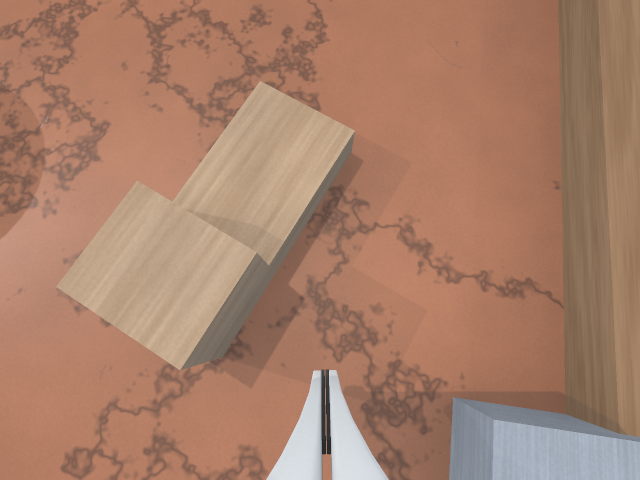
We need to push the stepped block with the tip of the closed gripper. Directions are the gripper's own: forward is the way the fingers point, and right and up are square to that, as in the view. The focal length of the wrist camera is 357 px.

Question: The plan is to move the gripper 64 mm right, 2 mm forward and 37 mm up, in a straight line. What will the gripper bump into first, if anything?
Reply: Nothing
